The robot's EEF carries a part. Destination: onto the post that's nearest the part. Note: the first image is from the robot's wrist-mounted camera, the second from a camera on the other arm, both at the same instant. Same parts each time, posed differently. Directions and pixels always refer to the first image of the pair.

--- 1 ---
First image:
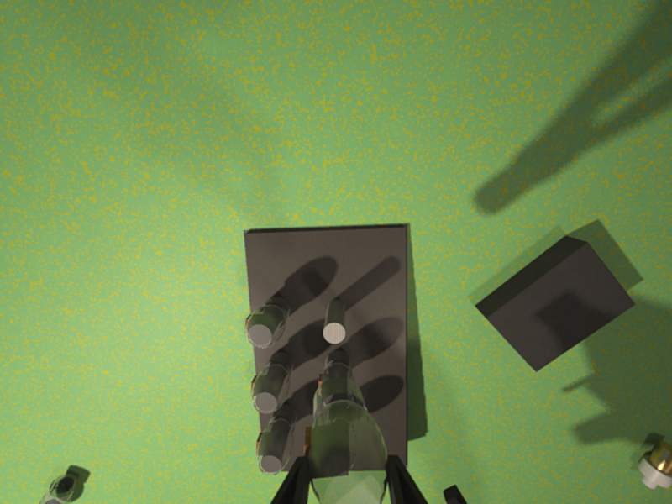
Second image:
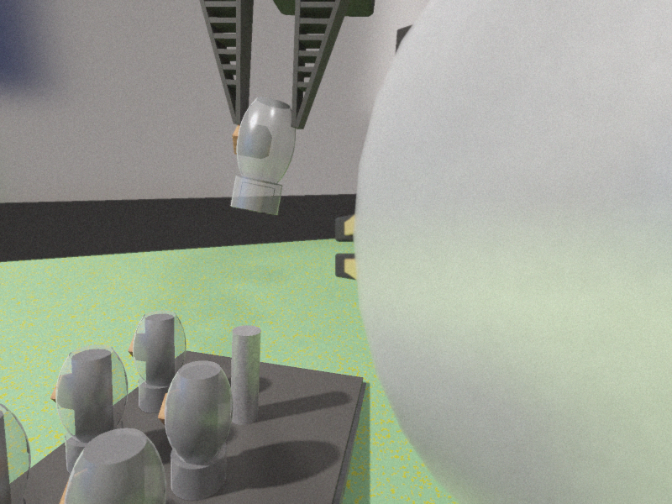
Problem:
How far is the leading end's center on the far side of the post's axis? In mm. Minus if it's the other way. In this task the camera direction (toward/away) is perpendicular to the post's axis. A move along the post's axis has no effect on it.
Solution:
4.2
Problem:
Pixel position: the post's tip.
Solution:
(334, 333)
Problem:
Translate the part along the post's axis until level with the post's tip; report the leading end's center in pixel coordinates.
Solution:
(340, 339)
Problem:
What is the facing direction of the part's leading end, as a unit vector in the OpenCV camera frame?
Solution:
[-0.07, -0.02, 1.00]

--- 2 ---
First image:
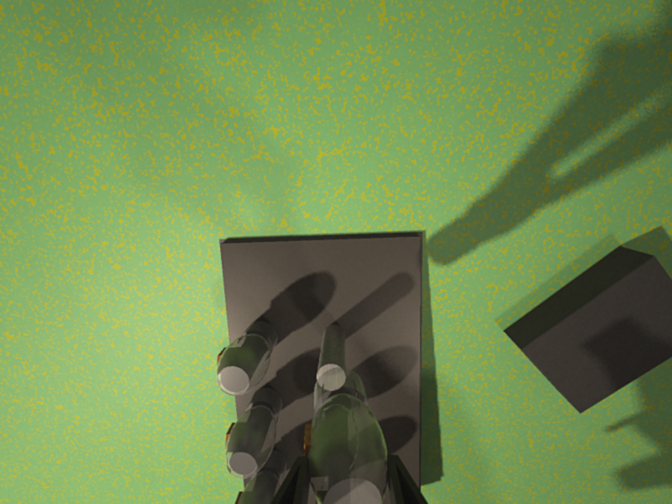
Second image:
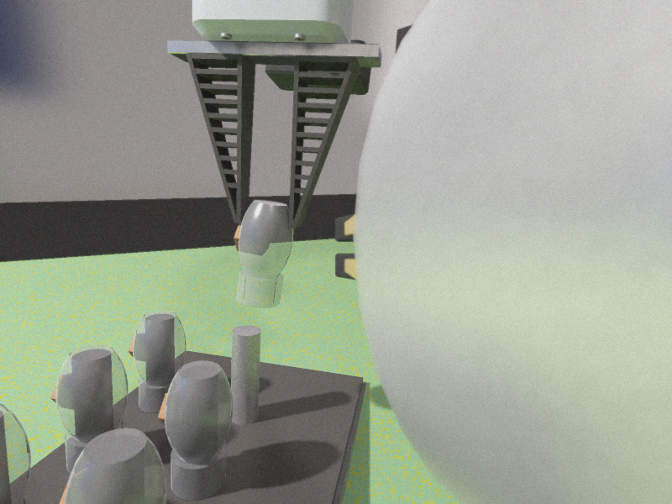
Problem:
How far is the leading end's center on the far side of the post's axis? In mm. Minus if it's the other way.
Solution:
-4.1
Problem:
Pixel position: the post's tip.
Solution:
(331, 377)
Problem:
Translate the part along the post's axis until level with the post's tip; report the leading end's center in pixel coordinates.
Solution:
(339, 370)
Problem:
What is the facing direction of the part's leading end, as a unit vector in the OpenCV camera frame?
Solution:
[-0.06, -0.15, 0.99]

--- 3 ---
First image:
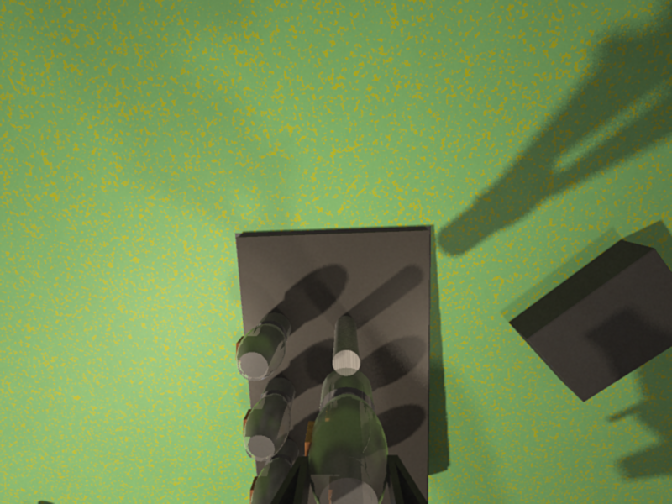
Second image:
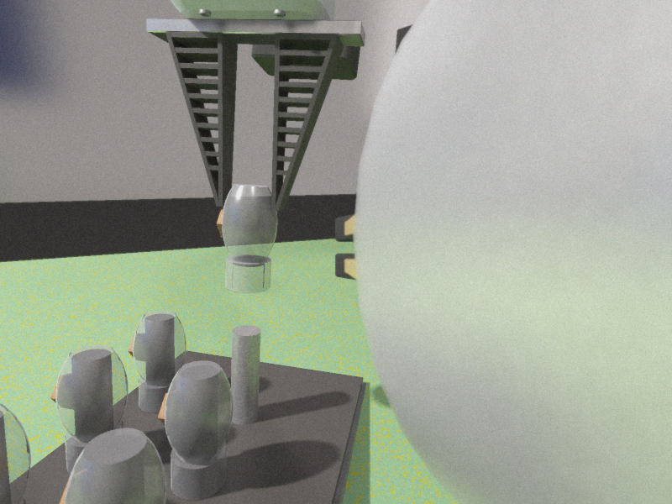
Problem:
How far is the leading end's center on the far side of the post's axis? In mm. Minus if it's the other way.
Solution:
0.0
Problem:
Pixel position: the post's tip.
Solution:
(346, 363)
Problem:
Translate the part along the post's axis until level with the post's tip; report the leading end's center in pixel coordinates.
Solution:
(346, 363)
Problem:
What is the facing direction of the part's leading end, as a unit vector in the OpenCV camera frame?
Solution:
[0.03, -0.15, 0.99]

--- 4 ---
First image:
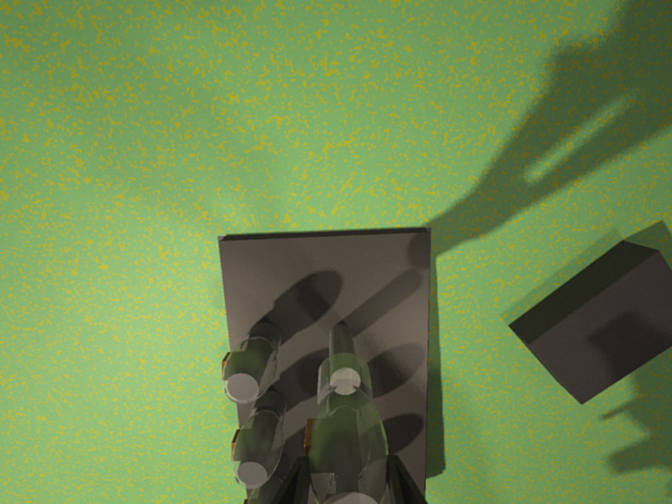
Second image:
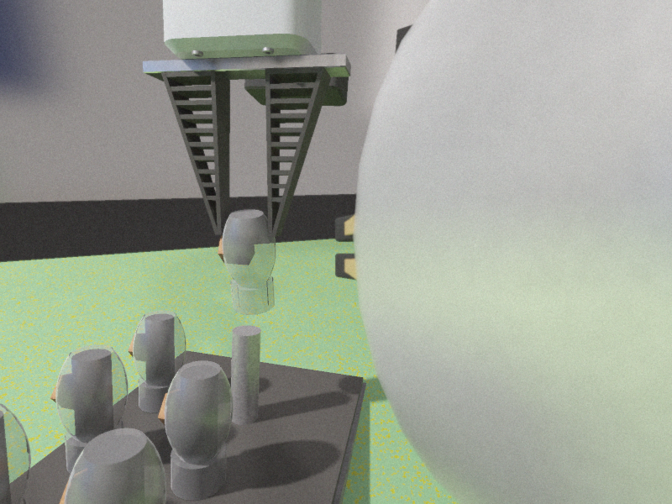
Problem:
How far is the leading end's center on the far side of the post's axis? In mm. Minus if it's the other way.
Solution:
-11.9
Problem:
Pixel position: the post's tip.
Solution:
(345, 381)
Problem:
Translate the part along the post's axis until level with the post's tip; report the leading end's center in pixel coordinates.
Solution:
(342, 359)
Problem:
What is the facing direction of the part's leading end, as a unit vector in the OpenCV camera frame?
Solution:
[-0.01, -0.38, 0.93]

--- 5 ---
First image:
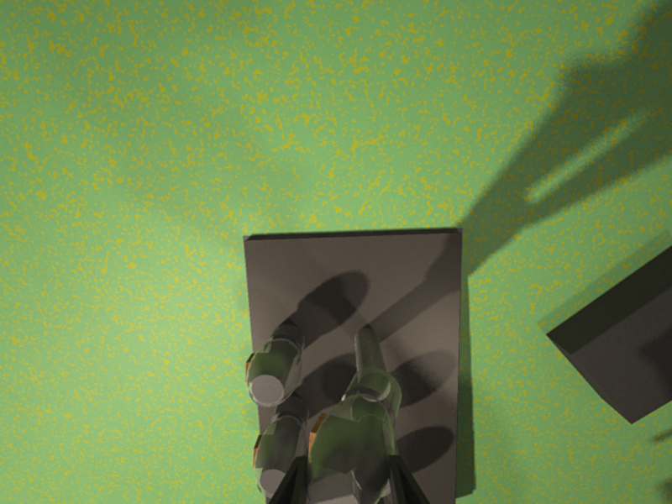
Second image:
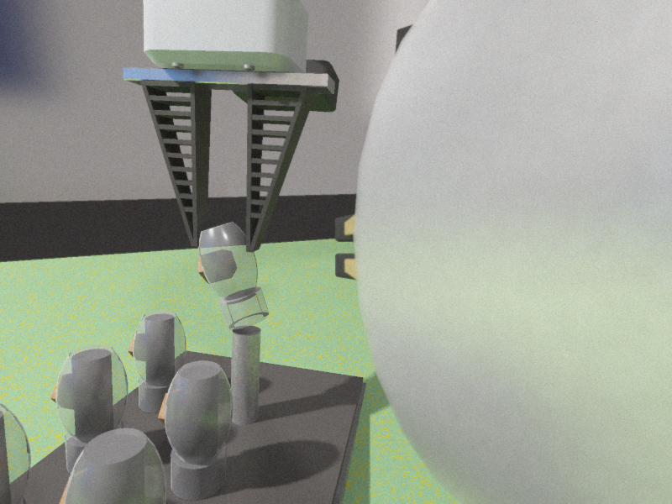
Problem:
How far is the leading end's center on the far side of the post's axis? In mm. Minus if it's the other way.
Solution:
-1.8
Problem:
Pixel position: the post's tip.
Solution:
(374, 387)
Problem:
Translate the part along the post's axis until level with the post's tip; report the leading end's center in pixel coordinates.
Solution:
(375, 383)
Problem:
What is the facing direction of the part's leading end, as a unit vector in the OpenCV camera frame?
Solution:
[0.36, -0.19, 0.91]
